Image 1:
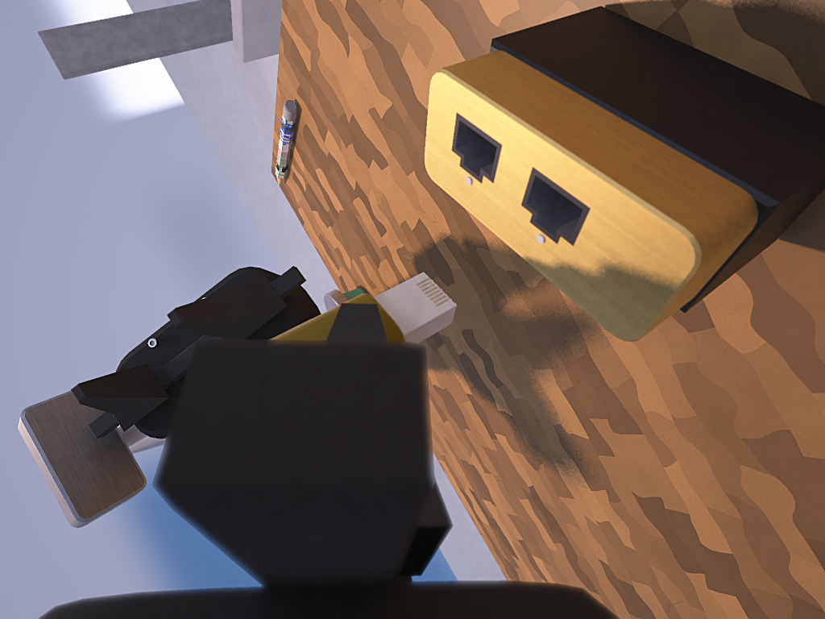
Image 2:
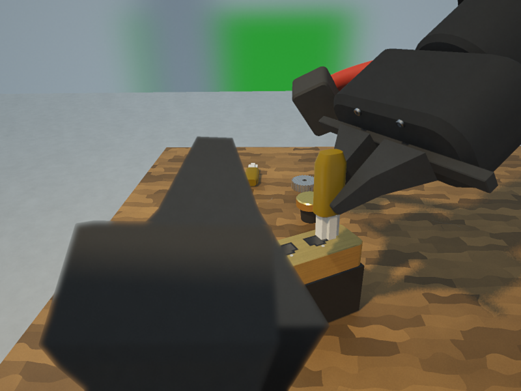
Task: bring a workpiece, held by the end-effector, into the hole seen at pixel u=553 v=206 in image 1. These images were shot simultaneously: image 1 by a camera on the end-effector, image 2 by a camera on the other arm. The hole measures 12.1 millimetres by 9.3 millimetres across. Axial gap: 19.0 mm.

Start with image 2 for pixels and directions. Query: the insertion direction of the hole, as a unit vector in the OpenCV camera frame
[0.02, 0.89, 0.45]
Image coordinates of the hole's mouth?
(315, 239)
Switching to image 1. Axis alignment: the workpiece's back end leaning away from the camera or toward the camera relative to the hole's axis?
Toward
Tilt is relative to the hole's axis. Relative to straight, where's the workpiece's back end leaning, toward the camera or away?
It's leaning toward the camera.
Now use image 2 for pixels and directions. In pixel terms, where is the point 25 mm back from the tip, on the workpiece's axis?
(328, 195)
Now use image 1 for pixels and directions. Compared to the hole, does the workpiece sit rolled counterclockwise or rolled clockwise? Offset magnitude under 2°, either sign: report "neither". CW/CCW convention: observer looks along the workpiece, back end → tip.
neither
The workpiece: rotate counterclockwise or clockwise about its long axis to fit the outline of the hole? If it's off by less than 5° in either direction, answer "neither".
neither
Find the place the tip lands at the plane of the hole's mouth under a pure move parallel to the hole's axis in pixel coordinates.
(499, 262)
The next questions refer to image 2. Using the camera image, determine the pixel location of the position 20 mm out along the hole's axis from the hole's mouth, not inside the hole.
(317, 213)
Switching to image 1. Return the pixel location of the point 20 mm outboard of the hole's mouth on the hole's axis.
(475, 247)
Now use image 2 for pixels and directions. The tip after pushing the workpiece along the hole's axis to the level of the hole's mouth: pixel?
(325, 262)
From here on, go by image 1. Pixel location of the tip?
(438, 297)
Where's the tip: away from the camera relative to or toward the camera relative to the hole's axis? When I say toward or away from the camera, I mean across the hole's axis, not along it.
Away
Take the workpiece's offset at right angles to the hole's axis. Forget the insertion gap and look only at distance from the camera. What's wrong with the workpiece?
Too far from the camera.
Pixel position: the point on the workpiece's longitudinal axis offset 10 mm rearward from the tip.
(403, 316)
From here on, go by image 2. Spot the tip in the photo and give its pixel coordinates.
(326, 235)
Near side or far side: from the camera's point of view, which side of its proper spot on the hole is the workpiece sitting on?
Near side
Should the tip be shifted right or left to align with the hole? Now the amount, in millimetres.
6.6 mm left
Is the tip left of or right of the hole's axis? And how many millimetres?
6.6 mm right
